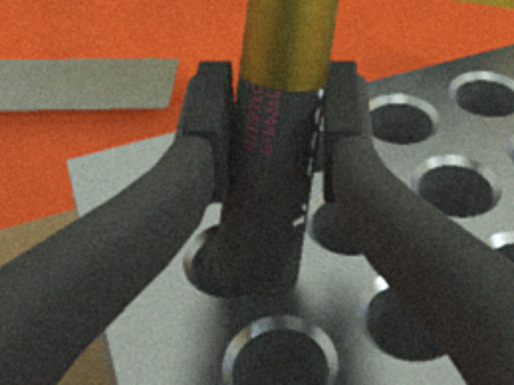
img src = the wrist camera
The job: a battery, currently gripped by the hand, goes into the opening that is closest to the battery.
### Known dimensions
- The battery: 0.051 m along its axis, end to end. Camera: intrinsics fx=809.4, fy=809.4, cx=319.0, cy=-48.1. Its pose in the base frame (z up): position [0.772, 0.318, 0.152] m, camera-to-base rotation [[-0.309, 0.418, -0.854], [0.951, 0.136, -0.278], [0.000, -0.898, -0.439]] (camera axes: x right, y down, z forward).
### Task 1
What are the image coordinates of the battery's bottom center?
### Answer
(255, 273)

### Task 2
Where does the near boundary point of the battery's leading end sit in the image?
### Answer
(260, 298)

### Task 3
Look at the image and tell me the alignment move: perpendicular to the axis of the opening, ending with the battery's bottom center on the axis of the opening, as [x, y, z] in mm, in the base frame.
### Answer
[-4.0, -5.9, 0.0]

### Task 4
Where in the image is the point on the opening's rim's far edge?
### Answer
(232, 226)

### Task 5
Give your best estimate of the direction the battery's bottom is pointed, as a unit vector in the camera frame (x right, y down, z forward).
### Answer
[-0.14, 0.98, 0.15]

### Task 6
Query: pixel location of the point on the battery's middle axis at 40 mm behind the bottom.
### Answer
(287, 42)

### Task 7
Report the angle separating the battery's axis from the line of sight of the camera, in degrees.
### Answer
59.6 degrees

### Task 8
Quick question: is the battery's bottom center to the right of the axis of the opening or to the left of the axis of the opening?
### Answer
right

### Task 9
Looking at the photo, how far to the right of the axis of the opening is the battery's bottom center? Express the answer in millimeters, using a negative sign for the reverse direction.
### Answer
+4

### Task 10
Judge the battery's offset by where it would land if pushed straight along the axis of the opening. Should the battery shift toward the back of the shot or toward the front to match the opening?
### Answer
Toward the back

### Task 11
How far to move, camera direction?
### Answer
6 mm away from the camera.

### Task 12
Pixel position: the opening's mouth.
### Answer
(233, 257)

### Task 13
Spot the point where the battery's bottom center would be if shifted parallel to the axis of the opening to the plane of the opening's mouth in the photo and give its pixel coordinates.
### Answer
(256, 283)

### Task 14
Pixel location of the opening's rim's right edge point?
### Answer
(275, 253)

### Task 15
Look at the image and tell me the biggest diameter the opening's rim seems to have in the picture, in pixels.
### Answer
86 px

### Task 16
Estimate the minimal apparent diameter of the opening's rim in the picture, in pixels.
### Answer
65 px

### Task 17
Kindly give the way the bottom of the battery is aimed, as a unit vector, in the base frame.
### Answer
[0.33, -0.04, -0.94]

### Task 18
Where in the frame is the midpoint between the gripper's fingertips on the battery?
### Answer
(278, 95)

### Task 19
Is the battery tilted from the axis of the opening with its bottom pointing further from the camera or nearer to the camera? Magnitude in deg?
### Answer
nearer, 16.5 degrees

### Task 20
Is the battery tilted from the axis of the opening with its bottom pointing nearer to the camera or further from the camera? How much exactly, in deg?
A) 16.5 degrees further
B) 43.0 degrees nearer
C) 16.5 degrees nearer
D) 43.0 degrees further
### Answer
C
